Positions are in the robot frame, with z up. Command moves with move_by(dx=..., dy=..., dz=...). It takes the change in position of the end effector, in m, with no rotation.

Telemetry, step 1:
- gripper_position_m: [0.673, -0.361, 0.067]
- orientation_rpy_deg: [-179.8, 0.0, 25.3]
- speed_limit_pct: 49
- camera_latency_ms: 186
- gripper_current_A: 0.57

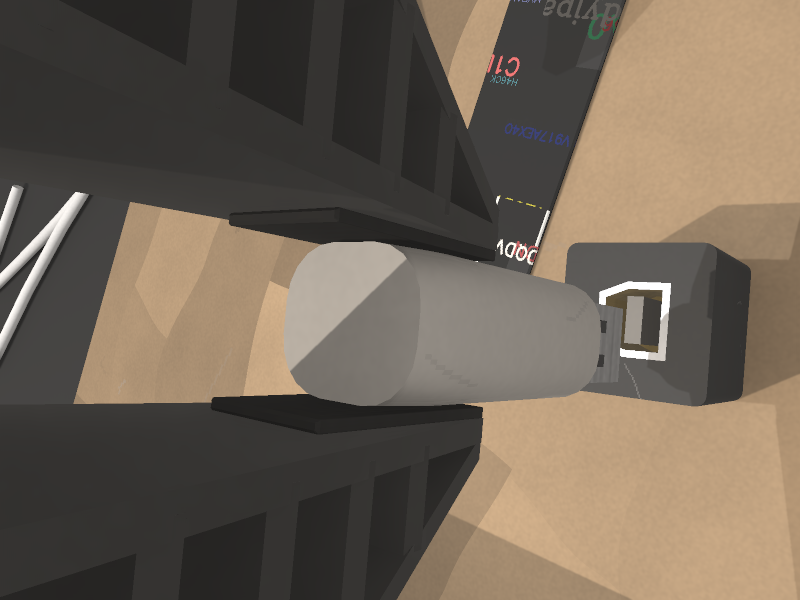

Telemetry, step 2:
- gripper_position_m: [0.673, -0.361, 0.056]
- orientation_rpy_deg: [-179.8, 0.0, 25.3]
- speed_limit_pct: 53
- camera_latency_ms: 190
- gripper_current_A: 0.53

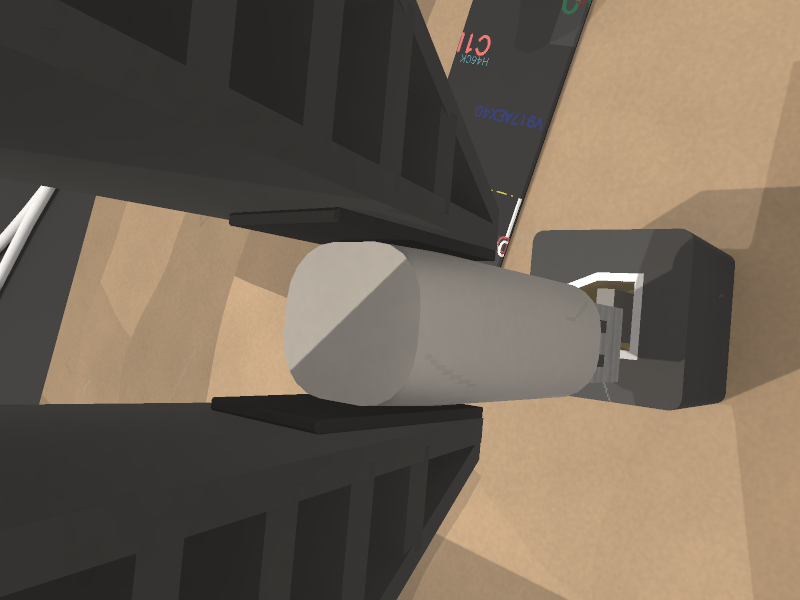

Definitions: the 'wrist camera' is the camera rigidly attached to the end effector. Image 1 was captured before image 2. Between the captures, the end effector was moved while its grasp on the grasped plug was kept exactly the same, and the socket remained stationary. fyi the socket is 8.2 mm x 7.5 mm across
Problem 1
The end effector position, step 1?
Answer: [0.673, -0.361, 0.067]

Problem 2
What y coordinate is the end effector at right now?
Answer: -0.361 m
